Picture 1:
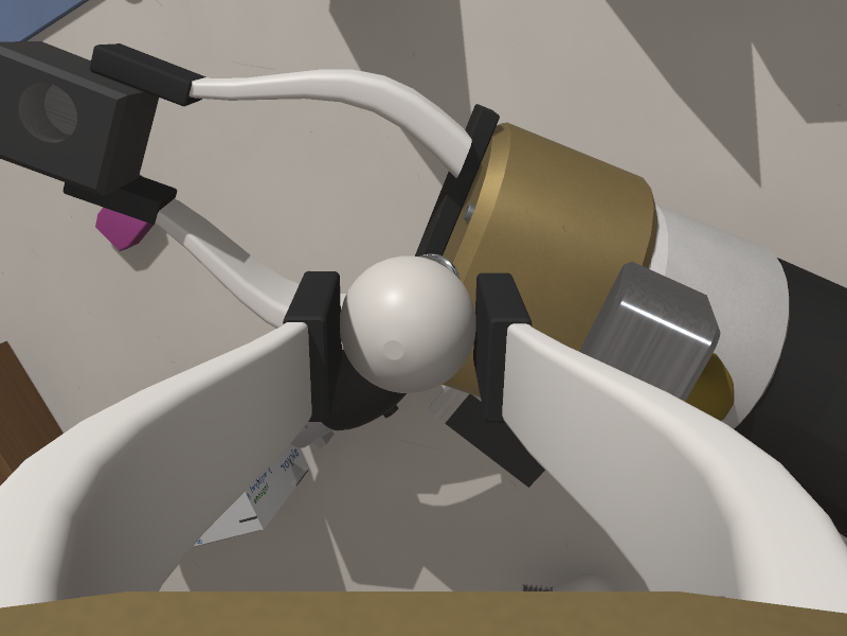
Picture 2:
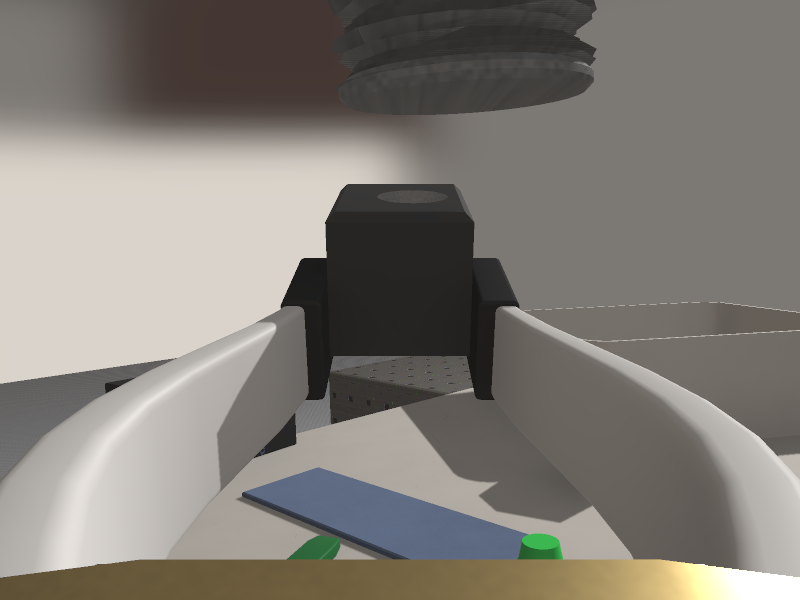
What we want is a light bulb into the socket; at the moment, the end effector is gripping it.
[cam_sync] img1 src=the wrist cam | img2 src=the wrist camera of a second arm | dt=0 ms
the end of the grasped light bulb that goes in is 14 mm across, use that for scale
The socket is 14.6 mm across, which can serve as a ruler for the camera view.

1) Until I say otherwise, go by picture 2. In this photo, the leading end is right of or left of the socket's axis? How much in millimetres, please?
Right, 4.3 mm

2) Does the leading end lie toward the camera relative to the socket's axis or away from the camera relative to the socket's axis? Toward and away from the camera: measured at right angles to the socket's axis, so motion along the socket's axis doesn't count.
Toward

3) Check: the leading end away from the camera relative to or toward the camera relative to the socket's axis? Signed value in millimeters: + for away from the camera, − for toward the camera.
-103.4

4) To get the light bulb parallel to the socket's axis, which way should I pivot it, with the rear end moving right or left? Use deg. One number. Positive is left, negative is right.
-3.5

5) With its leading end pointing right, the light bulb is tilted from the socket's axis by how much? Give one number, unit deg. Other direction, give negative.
3.5

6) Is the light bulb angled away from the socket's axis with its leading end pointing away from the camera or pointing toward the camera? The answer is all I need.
Toward

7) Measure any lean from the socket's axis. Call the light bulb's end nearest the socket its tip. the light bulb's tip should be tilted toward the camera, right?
no
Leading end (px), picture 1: (432, 280)
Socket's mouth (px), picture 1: (47, 113)
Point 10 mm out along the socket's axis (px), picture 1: (28, 117)
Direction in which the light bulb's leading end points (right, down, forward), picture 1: [0.17, -0.34, 0.92]
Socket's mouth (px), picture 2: (412, 196)
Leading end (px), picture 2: (464, 99)
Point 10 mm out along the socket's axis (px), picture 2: (412, 147)
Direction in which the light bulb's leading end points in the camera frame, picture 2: [0.05, 0.99, 0.15]
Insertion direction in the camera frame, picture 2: [0.00, 0.95, 0.33]
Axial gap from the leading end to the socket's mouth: 24.4 mm
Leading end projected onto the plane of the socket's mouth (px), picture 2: (452, 488)
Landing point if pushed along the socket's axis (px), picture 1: (430, 252)
